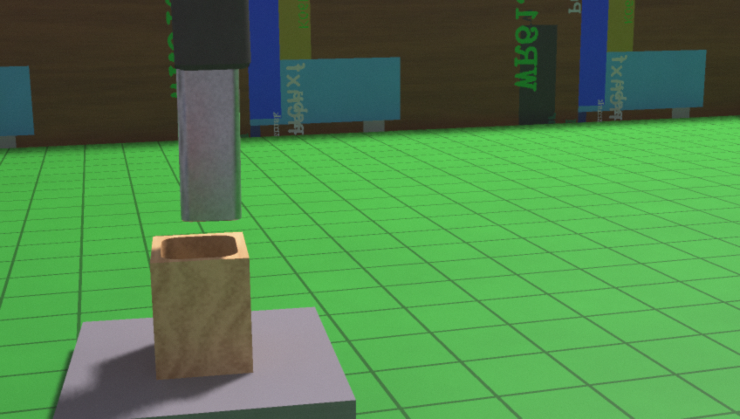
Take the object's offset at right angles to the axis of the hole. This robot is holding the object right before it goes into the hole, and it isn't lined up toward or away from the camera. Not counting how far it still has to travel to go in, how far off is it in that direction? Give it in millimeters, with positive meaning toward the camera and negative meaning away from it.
+2.2 mm

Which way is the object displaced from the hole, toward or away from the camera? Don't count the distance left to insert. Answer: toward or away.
toward

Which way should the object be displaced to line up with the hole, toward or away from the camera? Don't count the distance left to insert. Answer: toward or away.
away

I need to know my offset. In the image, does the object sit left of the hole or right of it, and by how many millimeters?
Right of it, 4.5 mm

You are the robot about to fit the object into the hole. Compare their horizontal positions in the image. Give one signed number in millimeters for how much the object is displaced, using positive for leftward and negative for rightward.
-4.5 mm

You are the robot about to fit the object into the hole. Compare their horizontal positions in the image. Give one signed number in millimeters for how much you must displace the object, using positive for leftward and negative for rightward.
+4.5 mm
